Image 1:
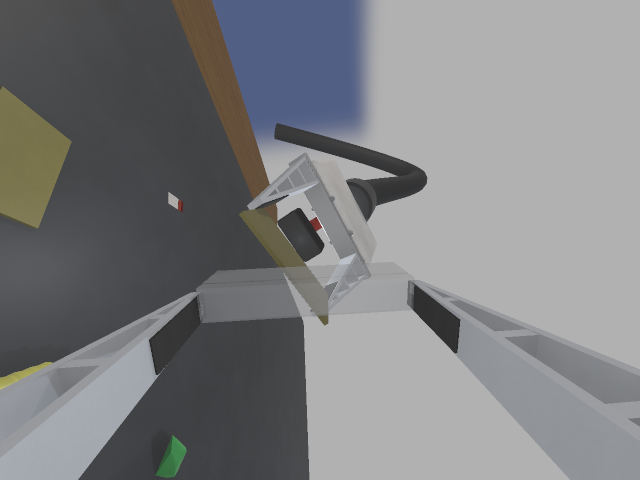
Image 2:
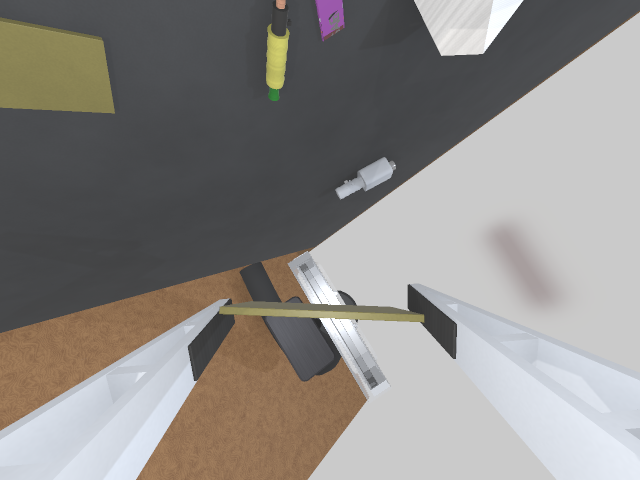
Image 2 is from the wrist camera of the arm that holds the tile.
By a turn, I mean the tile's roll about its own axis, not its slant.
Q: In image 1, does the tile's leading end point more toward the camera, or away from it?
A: Toward
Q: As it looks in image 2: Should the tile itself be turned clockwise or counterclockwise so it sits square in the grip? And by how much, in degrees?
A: Counterclockwise, 7 deg
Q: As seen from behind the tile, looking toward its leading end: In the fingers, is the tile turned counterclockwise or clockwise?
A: Clockwise
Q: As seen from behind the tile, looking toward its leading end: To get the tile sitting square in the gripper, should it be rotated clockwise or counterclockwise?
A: Counterclockwise
